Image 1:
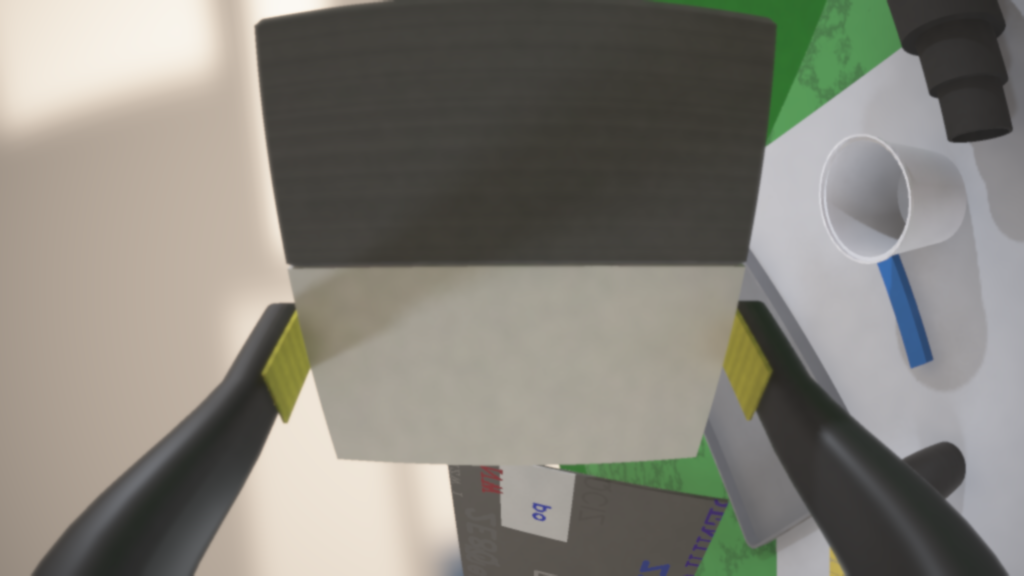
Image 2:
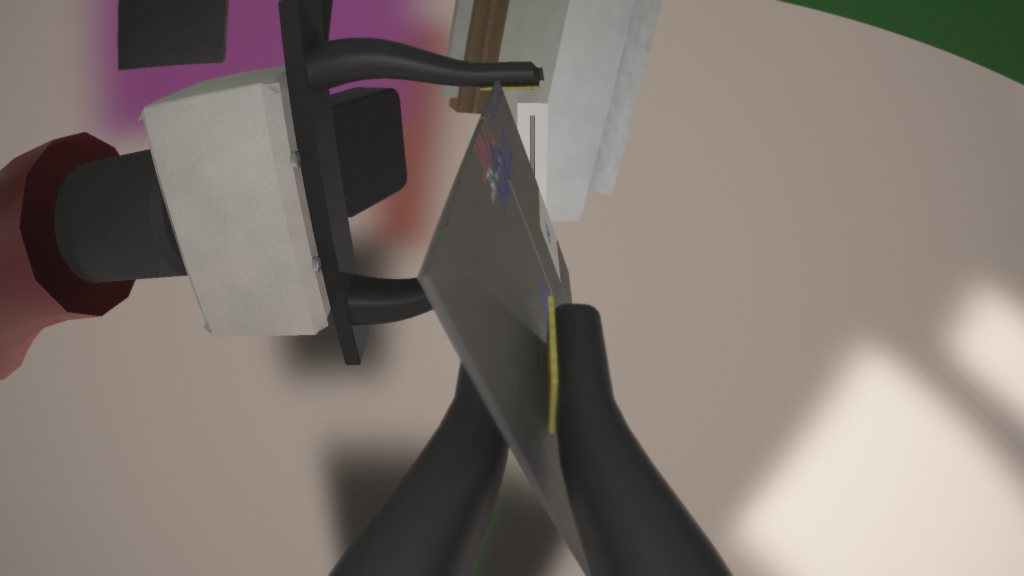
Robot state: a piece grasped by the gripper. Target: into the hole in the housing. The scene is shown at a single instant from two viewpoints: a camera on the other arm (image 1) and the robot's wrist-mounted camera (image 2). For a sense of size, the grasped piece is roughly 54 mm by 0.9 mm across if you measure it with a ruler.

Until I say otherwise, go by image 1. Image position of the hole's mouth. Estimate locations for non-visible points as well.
[516, 449]

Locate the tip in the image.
[582, 474]

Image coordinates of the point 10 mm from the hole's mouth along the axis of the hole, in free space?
[516, 486]

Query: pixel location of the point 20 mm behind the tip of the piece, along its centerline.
[574, 536]

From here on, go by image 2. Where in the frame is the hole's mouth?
[532, 214]

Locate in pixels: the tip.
[535, 183]

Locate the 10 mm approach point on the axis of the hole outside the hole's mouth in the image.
[532, 230]

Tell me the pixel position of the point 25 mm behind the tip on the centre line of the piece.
[536, 227]

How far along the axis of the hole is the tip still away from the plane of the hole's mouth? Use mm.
8 mm

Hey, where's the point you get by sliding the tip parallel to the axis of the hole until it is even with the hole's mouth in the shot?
[535, 172]

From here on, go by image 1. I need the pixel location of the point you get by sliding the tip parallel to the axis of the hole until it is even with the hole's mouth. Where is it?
[586, 444]

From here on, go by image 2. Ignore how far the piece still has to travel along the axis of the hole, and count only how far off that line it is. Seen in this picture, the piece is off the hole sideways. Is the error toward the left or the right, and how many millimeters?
Toward the right, 1 mm

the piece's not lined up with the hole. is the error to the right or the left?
to the right

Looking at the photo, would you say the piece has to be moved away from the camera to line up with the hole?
Yes

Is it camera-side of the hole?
Yes.

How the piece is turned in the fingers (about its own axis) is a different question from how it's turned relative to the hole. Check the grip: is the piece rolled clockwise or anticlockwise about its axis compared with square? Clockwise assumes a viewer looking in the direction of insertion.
anticlockwise

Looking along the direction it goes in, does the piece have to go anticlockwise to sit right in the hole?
No

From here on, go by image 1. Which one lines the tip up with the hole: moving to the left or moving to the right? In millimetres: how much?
12 mm left

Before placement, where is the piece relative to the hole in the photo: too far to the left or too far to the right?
It's too far to the right.

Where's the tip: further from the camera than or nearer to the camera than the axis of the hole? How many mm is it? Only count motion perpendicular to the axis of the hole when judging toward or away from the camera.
2 mm further
